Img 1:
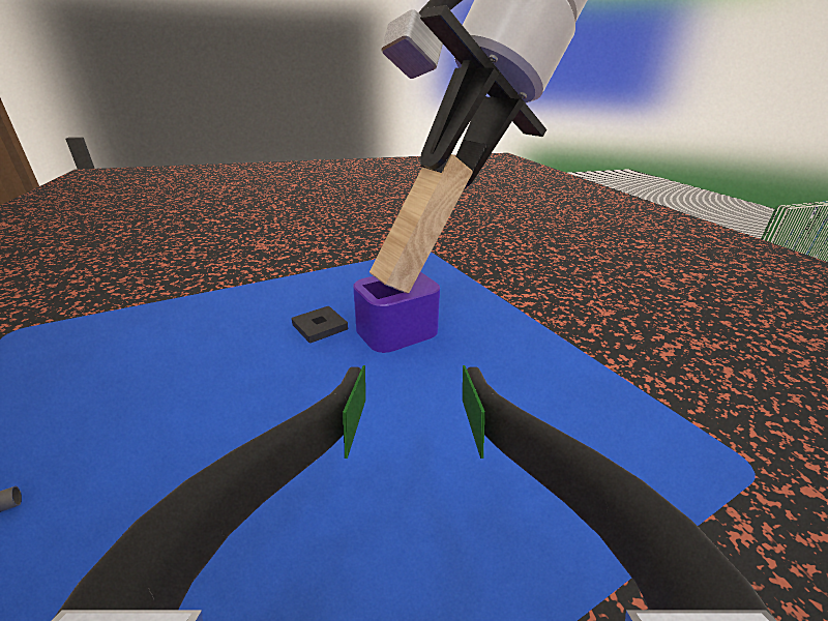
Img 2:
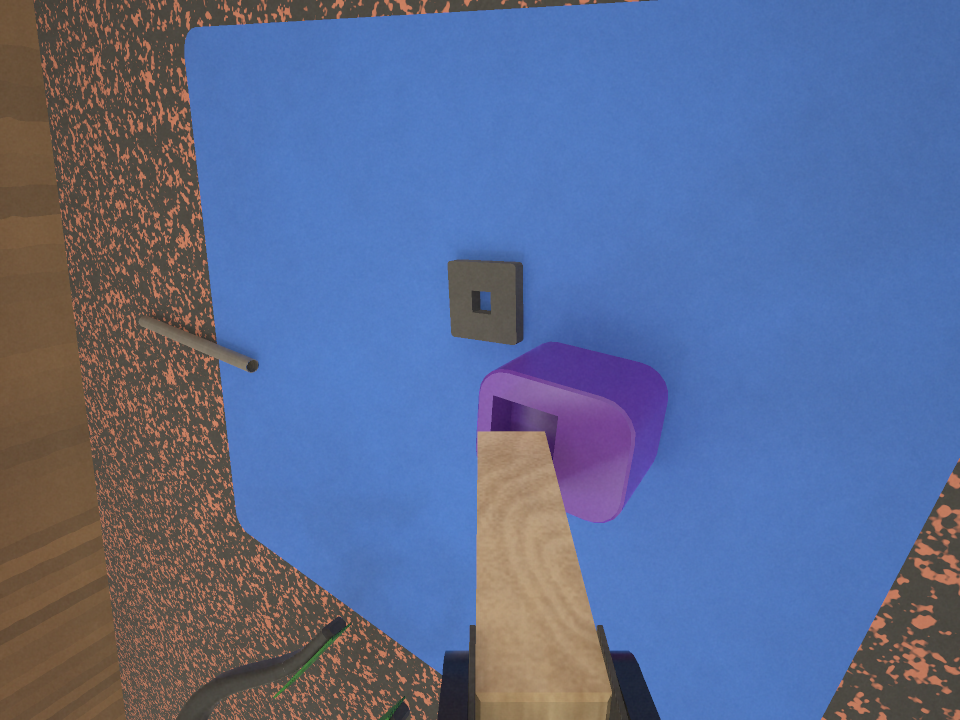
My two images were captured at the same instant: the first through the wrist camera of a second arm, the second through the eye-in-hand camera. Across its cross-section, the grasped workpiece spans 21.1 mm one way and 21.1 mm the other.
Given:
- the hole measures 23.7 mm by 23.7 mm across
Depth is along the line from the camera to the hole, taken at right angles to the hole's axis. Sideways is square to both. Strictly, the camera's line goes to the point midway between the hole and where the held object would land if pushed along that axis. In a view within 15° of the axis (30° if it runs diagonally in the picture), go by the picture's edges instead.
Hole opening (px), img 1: (385, 288)
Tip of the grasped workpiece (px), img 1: (388, 283)
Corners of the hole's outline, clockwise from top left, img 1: (362, 285), (392, 277), (409, 290), (377, 299)
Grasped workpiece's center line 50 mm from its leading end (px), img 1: (423, 215)
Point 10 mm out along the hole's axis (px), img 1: (384, 274)
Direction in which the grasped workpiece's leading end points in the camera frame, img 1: [-0.47, 0.87, 0.15]
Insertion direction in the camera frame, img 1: [-0.01, 0.86, 0.50]
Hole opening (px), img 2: (521, 437)
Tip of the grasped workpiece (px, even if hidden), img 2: (510, 459)
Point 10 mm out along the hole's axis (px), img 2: (505, 450)
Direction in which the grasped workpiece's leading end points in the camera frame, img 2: [0.00, -0.33, 0.94]
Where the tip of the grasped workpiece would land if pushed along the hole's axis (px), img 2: (519, 452)
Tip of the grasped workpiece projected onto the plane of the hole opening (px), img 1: (388, 291)

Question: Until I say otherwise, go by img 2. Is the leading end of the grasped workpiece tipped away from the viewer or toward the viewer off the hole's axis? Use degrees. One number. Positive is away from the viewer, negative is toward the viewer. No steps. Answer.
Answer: 23

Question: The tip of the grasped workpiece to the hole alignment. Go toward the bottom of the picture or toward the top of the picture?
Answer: Up

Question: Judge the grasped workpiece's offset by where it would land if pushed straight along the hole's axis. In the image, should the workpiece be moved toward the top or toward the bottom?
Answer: Top

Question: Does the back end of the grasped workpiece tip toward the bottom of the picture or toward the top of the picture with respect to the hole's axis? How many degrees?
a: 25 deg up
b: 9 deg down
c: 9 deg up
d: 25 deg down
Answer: d

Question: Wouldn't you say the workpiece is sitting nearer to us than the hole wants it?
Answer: No

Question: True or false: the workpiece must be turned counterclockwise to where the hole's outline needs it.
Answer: False

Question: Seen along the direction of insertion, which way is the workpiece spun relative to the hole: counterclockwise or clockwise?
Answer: It's spun counterclockwise.
